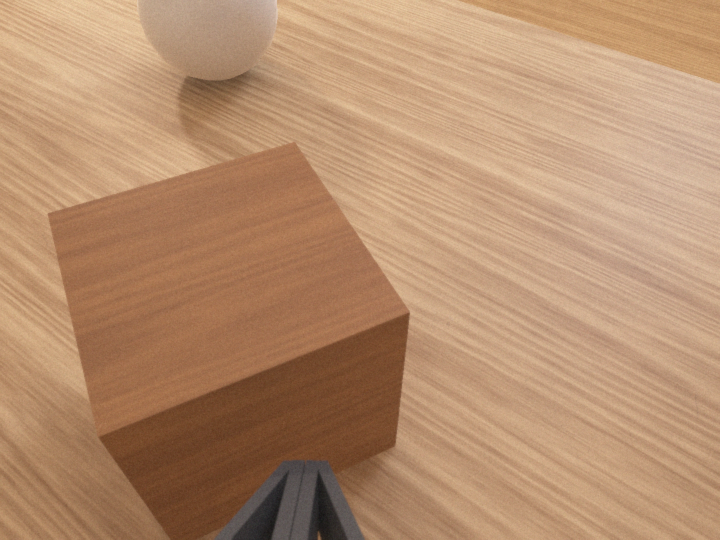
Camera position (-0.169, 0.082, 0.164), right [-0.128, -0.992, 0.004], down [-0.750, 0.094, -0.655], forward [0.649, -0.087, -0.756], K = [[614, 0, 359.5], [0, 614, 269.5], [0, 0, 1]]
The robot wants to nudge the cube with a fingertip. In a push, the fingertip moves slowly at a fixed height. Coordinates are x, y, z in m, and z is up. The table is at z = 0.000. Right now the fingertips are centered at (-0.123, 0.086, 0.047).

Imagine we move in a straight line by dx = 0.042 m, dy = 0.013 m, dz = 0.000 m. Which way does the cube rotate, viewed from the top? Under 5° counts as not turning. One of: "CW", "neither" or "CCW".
neither

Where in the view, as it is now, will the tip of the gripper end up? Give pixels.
(238, 321)

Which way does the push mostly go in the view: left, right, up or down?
up

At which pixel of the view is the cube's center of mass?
(237, 340)
